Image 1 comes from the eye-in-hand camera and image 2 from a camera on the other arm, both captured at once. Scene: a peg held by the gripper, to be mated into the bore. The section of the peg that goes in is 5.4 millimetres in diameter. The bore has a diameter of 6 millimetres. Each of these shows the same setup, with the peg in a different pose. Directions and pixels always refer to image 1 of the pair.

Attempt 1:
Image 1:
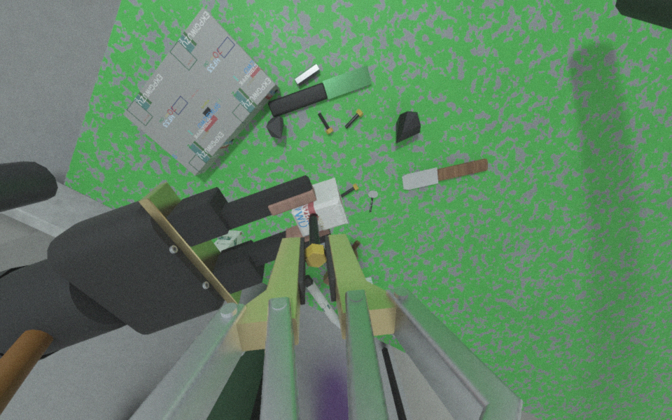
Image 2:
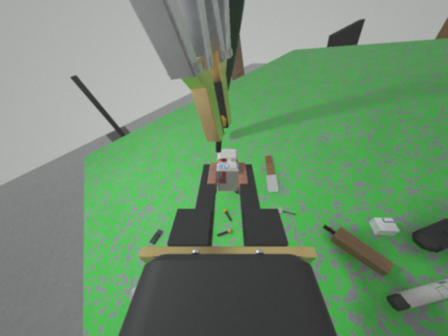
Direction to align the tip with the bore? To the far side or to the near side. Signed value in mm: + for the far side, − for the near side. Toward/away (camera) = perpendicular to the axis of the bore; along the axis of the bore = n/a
5.0
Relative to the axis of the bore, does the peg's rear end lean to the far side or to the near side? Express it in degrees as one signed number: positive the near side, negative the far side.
-3
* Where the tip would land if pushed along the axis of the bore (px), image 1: (313, 210)
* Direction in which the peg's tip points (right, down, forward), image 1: [-0.12, -0.55, 0.83]
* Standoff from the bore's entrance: 10.0 mm

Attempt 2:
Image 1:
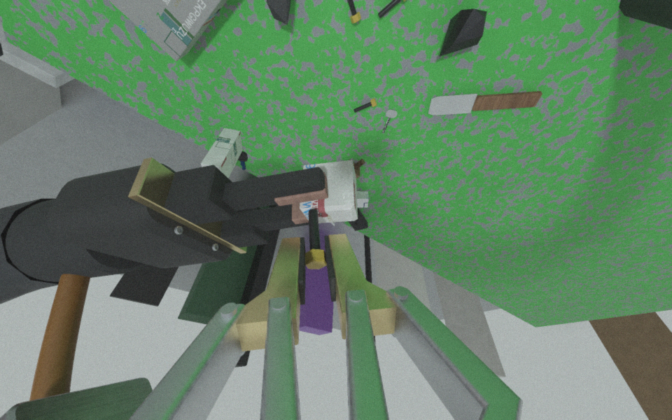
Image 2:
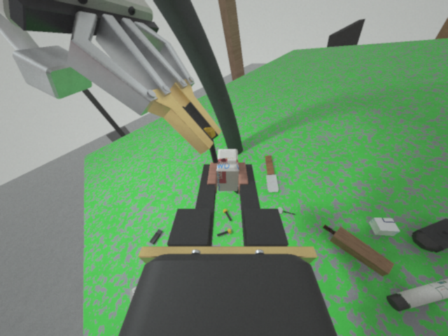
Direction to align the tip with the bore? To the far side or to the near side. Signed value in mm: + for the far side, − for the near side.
6.3
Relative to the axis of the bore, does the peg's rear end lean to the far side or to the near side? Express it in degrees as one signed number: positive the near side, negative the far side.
11
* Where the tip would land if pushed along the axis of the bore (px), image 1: (313, 209)
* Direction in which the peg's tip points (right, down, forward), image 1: [-0.11, -0.78, 0.62]
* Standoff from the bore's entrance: 1.0 mm

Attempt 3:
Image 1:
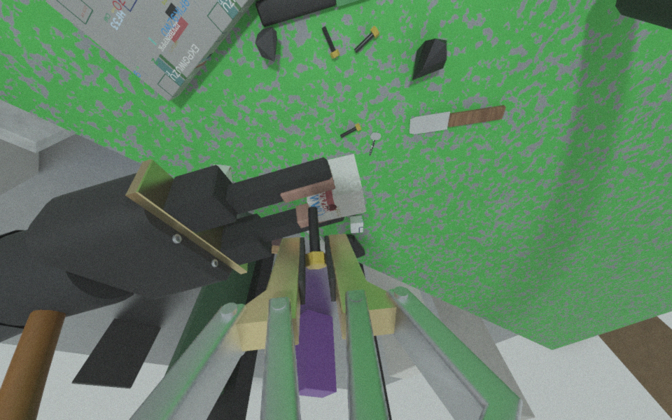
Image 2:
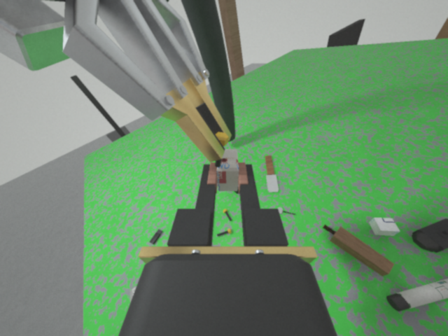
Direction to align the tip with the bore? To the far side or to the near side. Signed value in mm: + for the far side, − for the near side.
3.5
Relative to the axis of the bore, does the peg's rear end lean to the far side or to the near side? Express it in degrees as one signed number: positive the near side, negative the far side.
-8
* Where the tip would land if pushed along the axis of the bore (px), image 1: (312, 205)
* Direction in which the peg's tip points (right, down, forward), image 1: [-0.10, -0.86, 0.50]
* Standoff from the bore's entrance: 2.2 mm

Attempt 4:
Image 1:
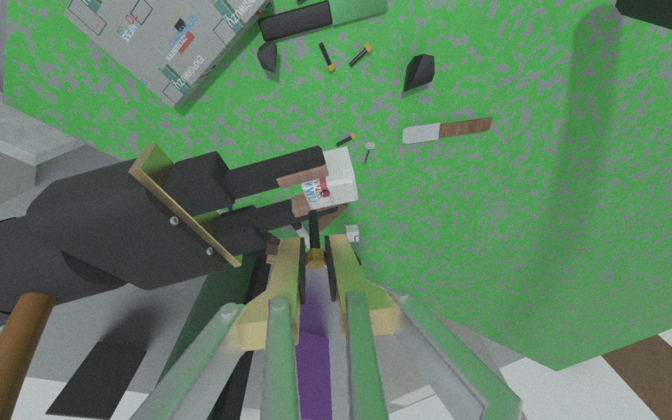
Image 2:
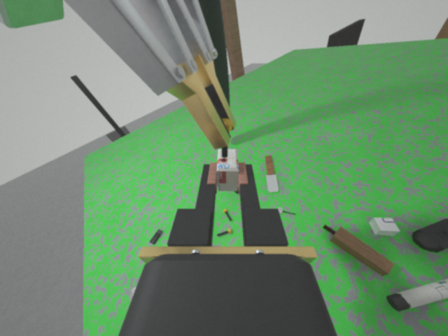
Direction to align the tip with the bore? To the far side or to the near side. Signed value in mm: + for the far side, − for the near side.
-2.5
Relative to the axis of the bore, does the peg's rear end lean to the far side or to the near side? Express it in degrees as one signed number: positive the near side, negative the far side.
-1
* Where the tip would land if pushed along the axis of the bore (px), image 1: (312, 197)
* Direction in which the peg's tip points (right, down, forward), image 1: [-0.11, -0.74, 0.66]
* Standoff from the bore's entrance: 12.2 mm

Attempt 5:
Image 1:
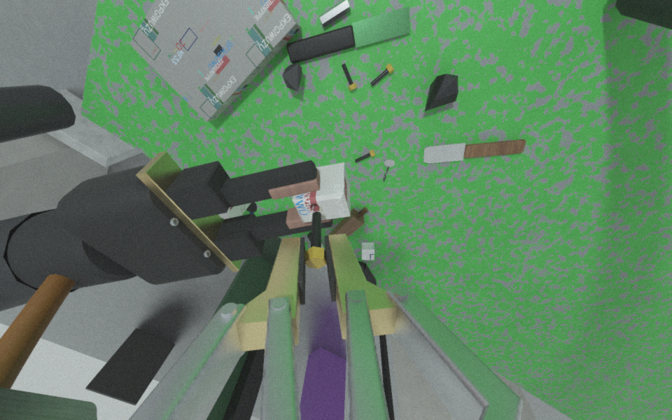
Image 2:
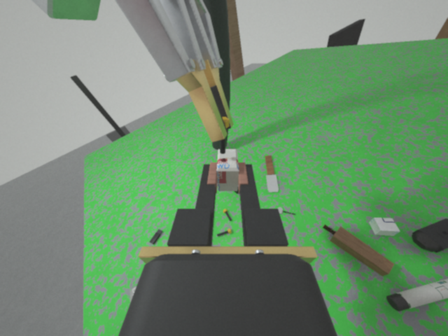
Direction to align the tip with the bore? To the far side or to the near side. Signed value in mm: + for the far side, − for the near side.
1.8
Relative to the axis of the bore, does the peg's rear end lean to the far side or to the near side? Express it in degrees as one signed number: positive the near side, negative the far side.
1
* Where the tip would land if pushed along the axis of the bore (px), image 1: (318, 205)
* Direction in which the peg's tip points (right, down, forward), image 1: [-0.04, -0.68, 0.73]
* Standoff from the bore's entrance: 7.4 mm

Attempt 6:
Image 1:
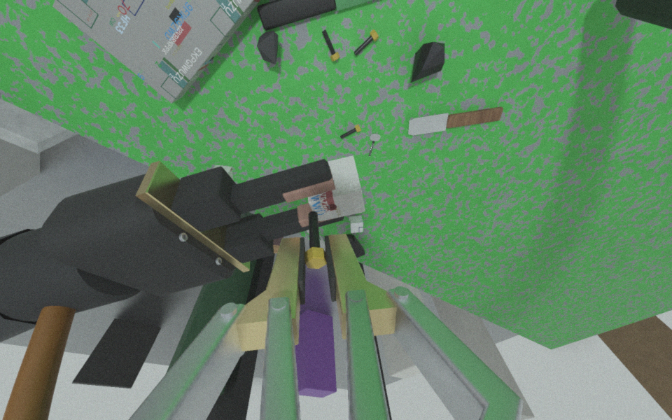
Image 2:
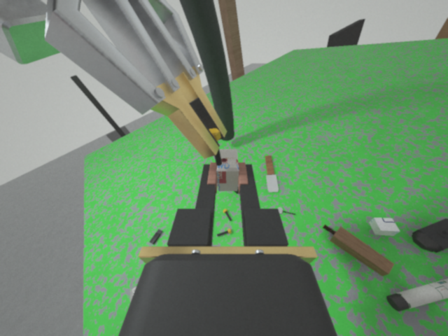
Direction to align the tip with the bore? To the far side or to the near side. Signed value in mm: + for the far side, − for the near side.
1.8
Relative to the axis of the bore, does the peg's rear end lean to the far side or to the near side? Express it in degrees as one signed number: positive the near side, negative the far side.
7
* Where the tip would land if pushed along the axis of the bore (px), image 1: (312, 207)
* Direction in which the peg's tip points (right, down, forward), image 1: [-0.11, -0.70, 0.71]
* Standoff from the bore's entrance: 5.1 mm
